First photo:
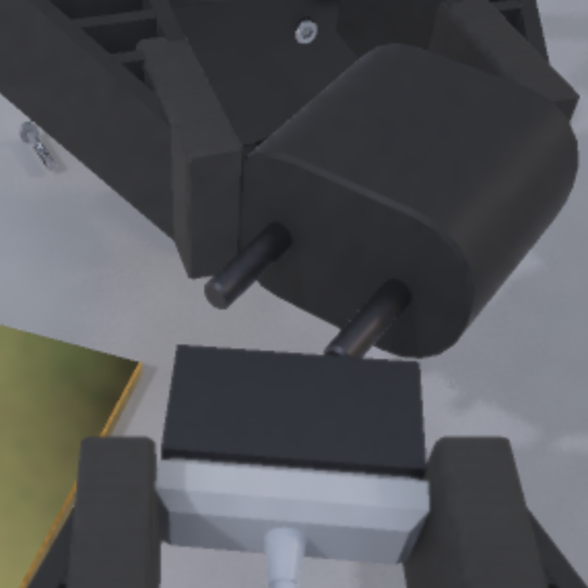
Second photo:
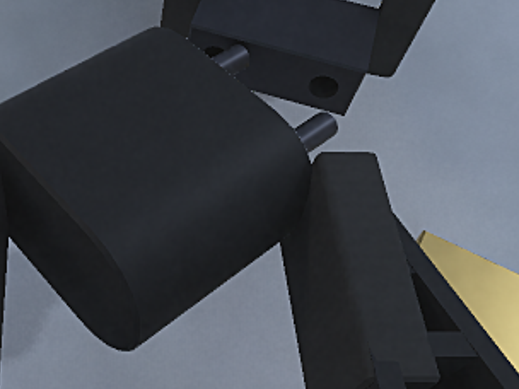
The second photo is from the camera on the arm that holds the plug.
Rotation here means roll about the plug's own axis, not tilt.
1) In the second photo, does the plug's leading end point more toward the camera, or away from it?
Away
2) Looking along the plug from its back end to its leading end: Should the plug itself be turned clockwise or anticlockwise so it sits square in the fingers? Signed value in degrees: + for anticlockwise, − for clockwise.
2
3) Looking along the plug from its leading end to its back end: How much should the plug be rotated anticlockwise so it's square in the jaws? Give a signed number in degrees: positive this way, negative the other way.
-2
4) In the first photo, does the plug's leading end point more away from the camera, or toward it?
Toward
